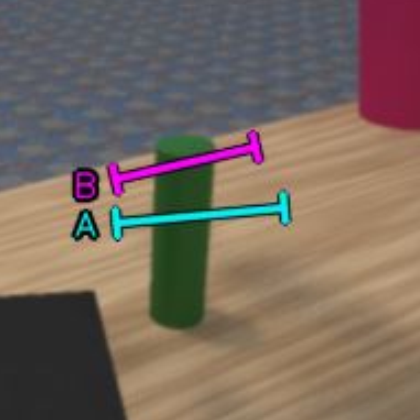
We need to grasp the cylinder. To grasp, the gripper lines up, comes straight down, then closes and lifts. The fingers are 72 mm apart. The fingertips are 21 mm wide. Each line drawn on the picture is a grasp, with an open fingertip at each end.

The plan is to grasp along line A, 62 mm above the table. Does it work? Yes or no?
No
